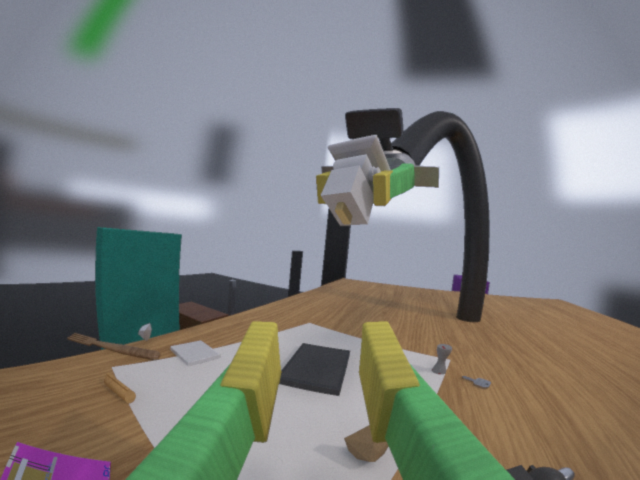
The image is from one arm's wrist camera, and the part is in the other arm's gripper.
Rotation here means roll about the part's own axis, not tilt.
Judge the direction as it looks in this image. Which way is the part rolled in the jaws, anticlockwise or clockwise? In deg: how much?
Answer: 10.3 degrees anticlockwise
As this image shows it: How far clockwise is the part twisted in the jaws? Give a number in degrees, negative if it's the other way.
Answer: -10.3
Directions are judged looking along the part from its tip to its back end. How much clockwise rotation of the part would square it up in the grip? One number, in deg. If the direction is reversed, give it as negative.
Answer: 10.3
